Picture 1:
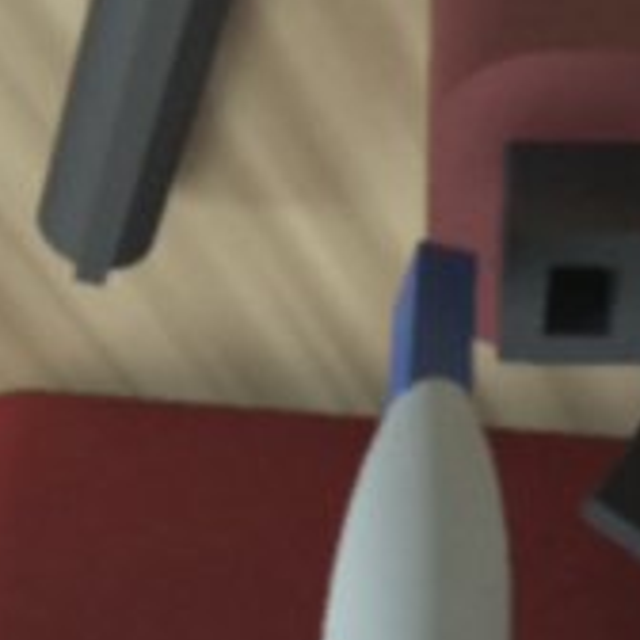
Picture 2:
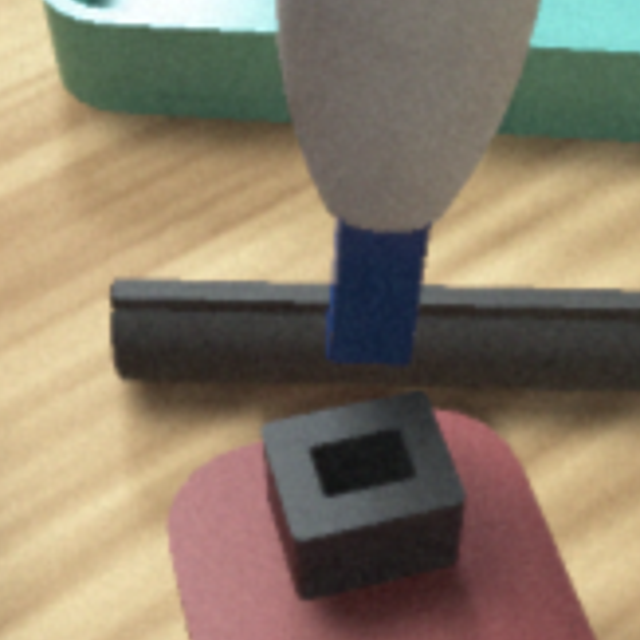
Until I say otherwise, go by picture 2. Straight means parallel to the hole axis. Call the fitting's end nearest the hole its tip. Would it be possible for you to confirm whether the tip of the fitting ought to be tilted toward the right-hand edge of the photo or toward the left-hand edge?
It ought to be tilted toward the right-hand edge.
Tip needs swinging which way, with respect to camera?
Away from the camera.
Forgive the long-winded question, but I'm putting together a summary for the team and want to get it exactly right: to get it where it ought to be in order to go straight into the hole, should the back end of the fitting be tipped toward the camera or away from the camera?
Toward
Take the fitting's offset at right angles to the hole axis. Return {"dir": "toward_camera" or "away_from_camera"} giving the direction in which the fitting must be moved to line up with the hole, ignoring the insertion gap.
{"dir": "toward_camera"}
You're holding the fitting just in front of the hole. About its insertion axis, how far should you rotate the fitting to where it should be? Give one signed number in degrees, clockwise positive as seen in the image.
-14°
